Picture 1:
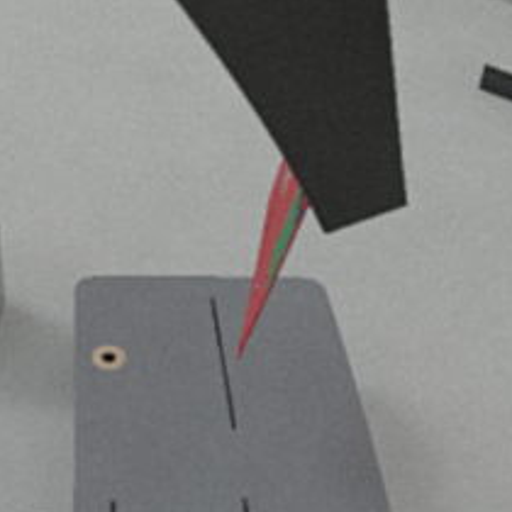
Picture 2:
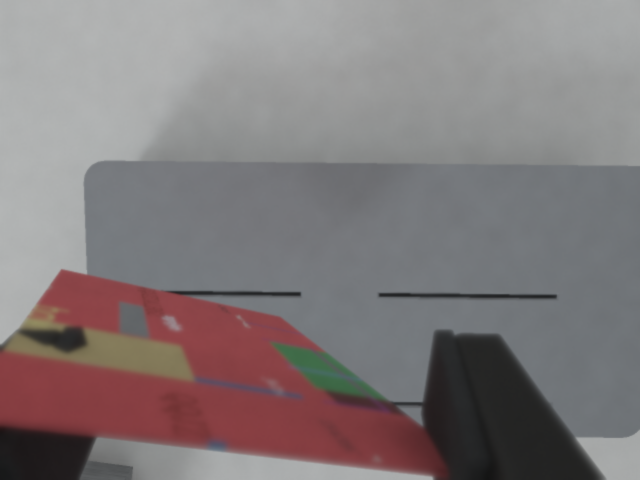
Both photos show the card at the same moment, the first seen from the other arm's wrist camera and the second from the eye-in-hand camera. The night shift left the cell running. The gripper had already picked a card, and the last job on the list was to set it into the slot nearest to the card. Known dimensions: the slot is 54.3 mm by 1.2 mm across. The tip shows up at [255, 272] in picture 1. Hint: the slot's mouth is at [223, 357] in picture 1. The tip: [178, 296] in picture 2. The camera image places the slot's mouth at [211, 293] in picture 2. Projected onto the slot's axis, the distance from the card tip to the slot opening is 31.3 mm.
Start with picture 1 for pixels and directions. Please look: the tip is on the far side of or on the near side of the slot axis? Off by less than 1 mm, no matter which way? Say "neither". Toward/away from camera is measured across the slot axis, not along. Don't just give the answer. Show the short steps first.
Picture 1: tip at [255, 272], slot at [223, 357]
Picture 2: tip at [178, 296], slot at [211, 293]
Let g be the gap along the axis, d the offset away from picture 1's camera, and s the offset to the right in picture 1
s ≈ 5.1 mm
In picture 1 it looks 24.6 mm out along the axis: 0.71 g + 0.7 d - 0.01 s = 24.6
In picture 2 it looks -5.4 mm across the axis (right is positive): -0.88 d - 0.48 s = -5.4
Solving: g = 31.4 mm, d = 3.4 mm
Final answer: far side
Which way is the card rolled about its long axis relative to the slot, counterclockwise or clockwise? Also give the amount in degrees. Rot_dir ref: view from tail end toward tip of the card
clockwise, 16 deg
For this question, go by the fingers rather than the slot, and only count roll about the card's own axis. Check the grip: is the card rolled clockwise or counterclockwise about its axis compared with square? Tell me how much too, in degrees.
clockwise, 16 deg
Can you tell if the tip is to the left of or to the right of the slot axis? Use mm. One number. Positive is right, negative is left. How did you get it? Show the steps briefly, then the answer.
Tip at [255, 272], slot at [223, 357]
Gap along the axis ≈ 31.3 mm
Pushed straight in, it lands at [240, 352]
Its miss has a component of 16.7 px right
Scale that way ≈ 3.29 px/mm
Offset = 16.7 / 3.29 = 5.1 mm
Final answer: 5.1
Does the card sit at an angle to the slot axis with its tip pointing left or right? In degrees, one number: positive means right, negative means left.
-6
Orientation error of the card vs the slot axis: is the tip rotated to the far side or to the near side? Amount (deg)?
far side, 19 deg
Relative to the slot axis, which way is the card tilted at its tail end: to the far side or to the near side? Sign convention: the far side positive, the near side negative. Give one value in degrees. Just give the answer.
-19
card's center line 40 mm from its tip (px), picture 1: [289, 188]
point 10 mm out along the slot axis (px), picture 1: [227, 333]
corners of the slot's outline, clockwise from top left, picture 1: [210, 299], [214, 299], [236, 424], [231, 424]
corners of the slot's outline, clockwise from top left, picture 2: [126, 290], [297, 292], [297, 296], [126, 294]
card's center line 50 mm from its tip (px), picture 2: [210, 352]
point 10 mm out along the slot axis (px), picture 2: [204, 300]
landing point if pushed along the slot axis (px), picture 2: [205, 274]
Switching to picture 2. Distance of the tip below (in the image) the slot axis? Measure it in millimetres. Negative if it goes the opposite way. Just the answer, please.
-5.8
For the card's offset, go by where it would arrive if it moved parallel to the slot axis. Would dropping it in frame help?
Yes
